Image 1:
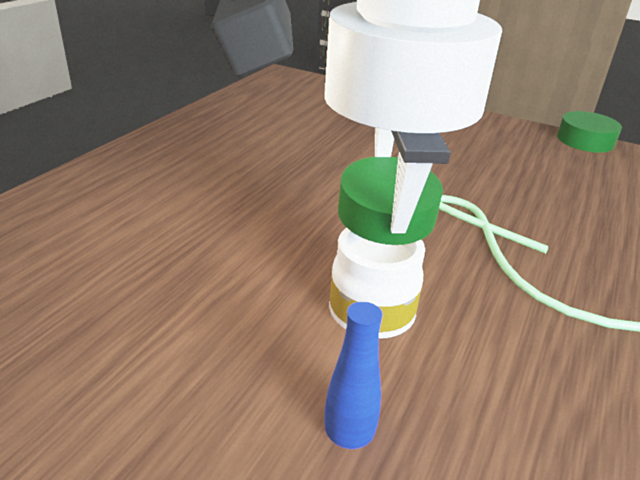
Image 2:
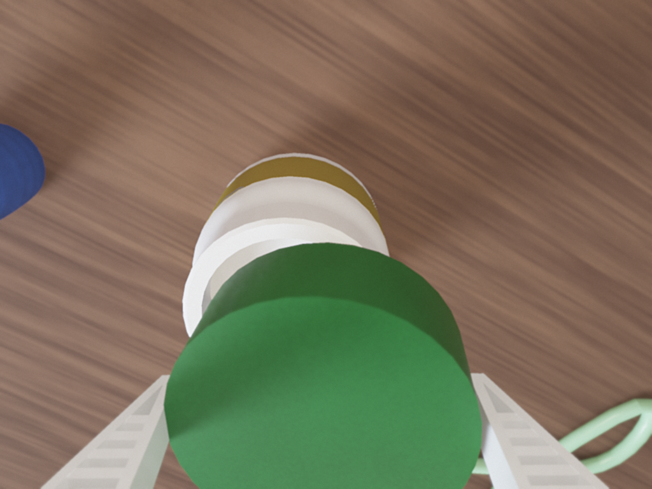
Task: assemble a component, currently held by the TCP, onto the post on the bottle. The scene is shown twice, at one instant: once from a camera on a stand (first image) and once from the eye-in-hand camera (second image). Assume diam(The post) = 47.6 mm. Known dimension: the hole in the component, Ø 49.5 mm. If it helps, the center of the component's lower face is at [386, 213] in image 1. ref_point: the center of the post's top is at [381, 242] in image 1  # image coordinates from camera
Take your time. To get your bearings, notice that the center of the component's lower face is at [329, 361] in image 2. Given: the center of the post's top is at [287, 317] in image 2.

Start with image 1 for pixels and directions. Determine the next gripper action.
Tilt the component's rear end 5° farther from the camera, pivoting on its leading end. Shift the component 10 mm closer to the camera. Then slide it straight on.
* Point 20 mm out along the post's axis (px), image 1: [385, 211]
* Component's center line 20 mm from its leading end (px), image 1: [391, 184]
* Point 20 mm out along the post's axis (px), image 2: [281, 373]
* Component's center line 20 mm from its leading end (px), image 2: [319, 433]
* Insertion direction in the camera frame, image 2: [-0.01, -0.41, 0.91]
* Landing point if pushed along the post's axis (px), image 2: [328, 326]
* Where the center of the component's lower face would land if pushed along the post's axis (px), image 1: [383, 233]
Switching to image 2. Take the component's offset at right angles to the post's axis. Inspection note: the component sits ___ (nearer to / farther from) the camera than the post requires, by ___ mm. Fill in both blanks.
Farther from, 2 mm
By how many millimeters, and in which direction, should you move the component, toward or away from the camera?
2 mm toward the camera
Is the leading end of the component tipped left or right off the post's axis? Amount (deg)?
Right, 6°
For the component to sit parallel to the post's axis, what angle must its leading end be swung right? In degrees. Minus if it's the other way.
-6
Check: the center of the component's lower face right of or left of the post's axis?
Right
